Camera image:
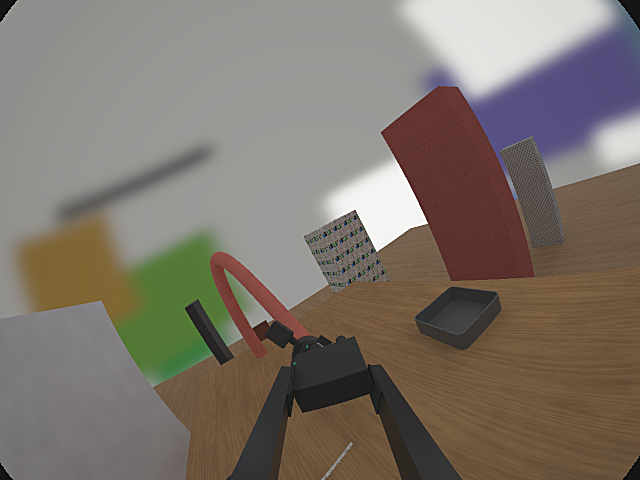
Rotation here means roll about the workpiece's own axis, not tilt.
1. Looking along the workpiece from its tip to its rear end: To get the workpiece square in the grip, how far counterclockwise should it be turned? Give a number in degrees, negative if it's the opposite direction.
19
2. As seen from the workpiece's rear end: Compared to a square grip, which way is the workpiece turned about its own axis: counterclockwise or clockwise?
counterclockwise
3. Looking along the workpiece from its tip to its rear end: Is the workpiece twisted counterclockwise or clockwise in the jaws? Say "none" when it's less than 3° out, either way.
clockwise
